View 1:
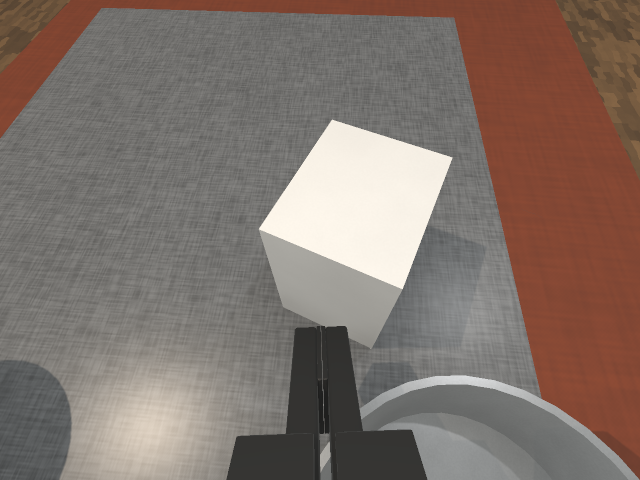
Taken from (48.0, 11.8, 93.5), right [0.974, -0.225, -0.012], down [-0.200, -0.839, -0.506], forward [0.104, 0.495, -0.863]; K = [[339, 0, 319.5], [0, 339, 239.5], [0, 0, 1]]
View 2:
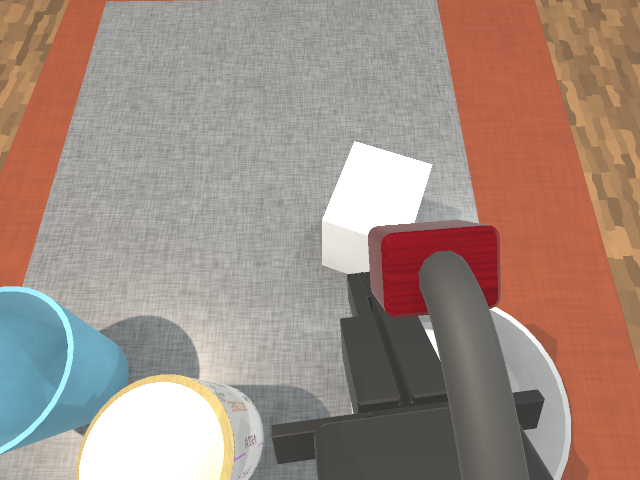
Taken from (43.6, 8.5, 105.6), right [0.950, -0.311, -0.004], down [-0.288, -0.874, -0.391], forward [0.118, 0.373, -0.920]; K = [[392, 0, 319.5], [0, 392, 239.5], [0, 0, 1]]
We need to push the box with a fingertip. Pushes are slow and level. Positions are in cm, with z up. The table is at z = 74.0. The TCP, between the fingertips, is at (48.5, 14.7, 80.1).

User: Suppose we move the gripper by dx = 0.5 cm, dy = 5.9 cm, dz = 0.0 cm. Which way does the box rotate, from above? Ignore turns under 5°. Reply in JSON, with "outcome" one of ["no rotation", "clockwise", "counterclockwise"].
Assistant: {"outcome": "clockwise"}

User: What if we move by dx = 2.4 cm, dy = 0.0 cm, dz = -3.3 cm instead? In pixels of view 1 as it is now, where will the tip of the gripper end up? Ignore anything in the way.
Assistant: (371, 354)

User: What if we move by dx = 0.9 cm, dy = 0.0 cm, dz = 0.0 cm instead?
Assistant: (343, 345)

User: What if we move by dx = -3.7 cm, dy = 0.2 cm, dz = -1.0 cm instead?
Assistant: (230, 371)

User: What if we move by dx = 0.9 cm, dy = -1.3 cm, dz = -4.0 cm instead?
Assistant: (347, 392)
